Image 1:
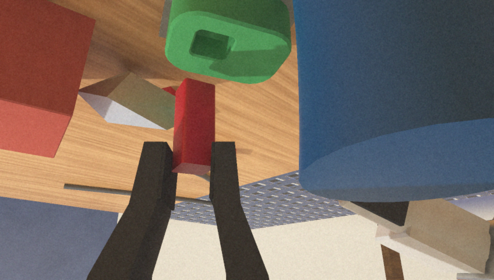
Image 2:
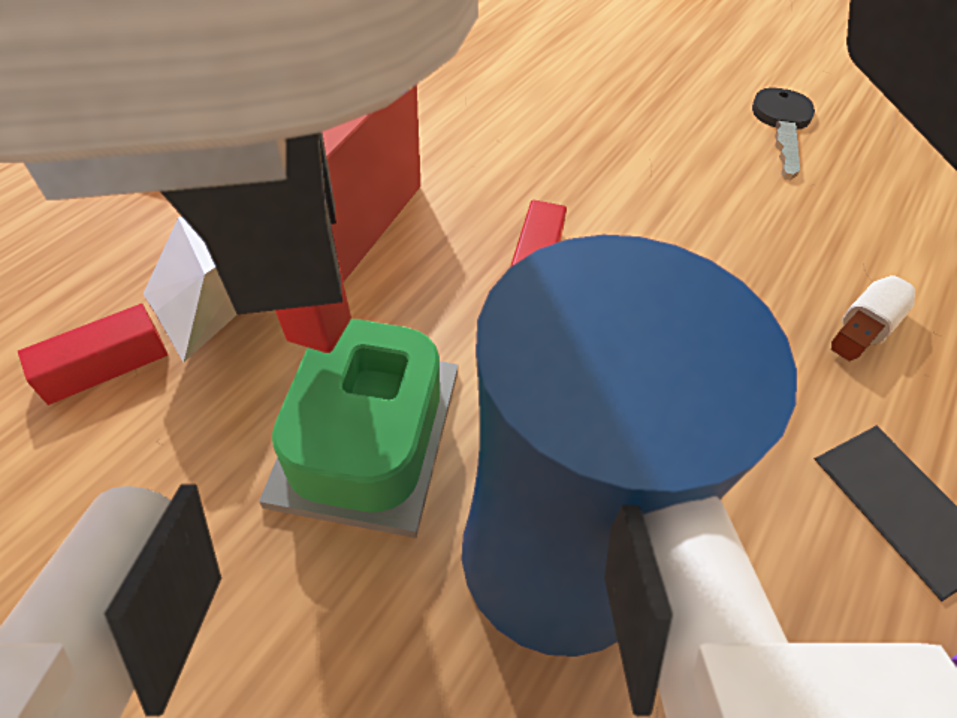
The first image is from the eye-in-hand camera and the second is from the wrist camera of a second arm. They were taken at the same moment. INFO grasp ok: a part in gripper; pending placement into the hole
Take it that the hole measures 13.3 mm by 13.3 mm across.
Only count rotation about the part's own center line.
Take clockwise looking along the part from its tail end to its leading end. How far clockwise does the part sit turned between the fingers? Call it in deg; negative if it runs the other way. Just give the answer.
+30
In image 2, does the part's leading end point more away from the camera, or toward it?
Away
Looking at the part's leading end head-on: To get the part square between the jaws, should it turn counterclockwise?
No
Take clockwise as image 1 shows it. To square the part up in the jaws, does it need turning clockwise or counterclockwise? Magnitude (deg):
Counterclockwise, 30°
